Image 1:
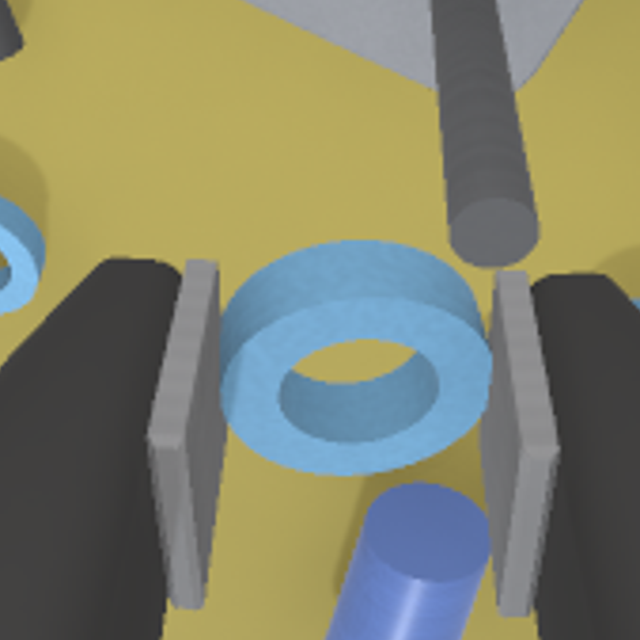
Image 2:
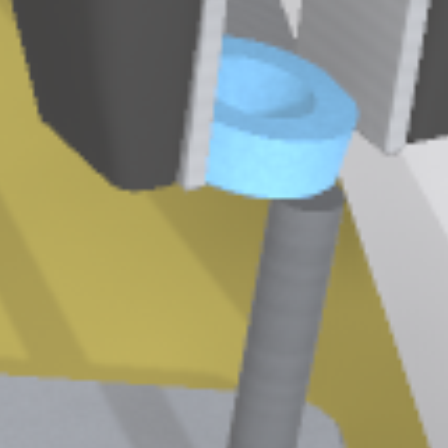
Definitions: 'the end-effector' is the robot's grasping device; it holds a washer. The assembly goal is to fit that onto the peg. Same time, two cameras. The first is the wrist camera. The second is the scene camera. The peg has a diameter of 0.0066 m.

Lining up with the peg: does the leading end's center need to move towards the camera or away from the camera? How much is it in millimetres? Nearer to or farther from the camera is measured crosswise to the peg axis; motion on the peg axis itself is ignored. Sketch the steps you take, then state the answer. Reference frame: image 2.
Image 2: leading end at (239, 146), peg at (308, 193)
Image 1: leading end at (349, 333), peg at (494, 234)
Let g be the gap along the axis, d the offset away from image 2's camera, and s the offset to the right in image 2
s ≈ -6.7 mm
In image 2 it looks 2.9 mm out along the axis: 0.88 g + 0.48 d + 0.01 s = 2.9
In image 1 it looks 5.6 mm out along the axis: 0.63 g - 0.54 d + 0.56 s = 5.6
Solving: g = 7.8 mm, d = -8.2 mm
Answer: 8.2 mm away
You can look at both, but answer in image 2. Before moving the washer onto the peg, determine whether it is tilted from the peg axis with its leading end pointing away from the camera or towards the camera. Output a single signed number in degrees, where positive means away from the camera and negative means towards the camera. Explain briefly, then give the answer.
Leading end at (239, 146)
10 mm back along its center line: (272, 40)
If it were straight, that would be at (256, 38)
The difference has a component of 2.1 px away from the camera
At about 5.45 px/mm, that's 2.1 / 5.45 = 0.4 mm
Its back end leans asin(0.4 / 10) = 2° that way, so its leading end points towards the camera
Answer: -2
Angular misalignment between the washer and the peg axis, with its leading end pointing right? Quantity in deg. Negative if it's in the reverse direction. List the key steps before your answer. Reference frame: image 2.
Leading end at (239, 146)
10 mm back along its center line: (272, 40)
If it were straight, that would be at (256, 38)
The difference has a component of 15.8 px right
At about 11.97 px/mm, that's 15.8 / 11.97 = 1.3 mm
Its back end leans asin(1.3 / 10) = 7° that way, so its leading end points left
Answer: -7
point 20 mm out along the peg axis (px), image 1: (522, 438)
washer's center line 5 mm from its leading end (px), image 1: (358, 387)
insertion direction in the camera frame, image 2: [-0.09, 0.76, 0.64]
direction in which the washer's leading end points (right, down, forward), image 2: [-0.23, 0.75, 0.62]
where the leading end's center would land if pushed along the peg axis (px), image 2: (225, 226)
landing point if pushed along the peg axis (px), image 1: (351, 260)
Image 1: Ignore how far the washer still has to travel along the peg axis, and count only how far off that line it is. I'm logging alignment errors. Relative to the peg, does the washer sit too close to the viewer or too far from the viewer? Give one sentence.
It sits too far from the viewer.
